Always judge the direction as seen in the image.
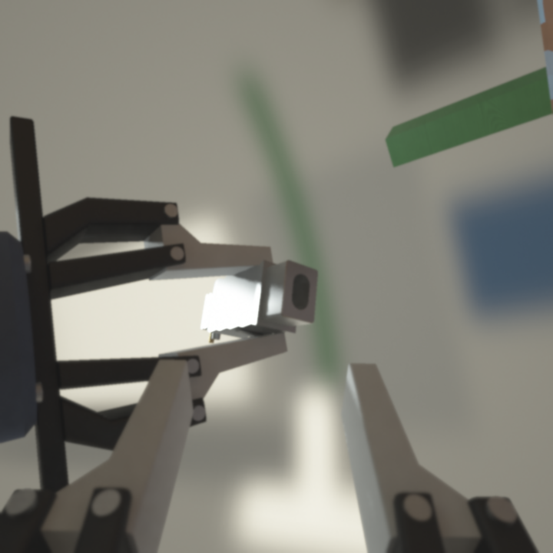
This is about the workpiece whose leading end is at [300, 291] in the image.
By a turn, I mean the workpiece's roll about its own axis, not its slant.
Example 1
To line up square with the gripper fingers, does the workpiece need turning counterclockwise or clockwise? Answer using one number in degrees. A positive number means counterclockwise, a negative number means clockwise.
19
